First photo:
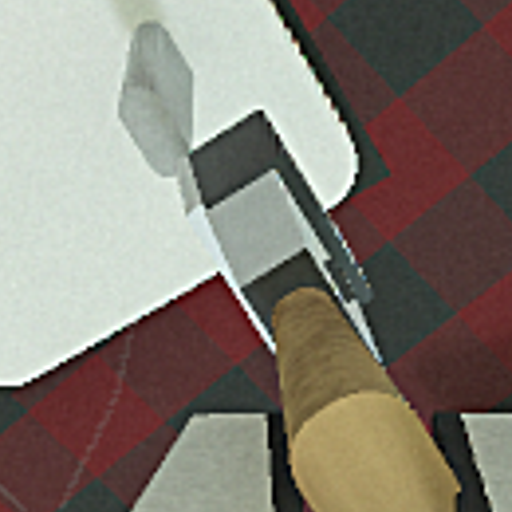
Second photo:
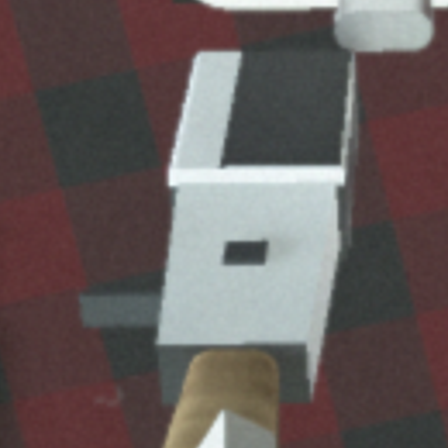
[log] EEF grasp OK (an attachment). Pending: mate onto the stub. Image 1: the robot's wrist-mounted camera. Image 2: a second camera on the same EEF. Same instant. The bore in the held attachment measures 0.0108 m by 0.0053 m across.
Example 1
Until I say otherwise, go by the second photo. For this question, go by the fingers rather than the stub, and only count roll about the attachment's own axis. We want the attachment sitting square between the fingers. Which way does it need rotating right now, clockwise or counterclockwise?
It needs rotating clockwise, by 31.8°.

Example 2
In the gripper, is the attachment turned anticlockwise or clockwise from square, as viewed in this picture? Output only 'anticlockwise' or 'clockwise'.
anticlockwise

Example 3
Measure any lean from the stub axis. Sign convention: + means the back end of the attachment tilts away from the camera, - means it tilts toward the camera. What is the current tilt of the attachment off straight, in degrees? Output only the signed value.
+5.2

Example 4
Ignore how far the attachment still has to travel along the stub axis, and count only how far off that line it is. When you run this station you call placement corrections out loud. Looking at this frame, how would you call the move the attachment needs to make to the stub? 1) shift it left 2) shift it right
2

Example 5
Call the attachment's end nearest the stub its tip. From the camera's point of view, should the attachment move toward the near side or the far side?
Toward the near side.
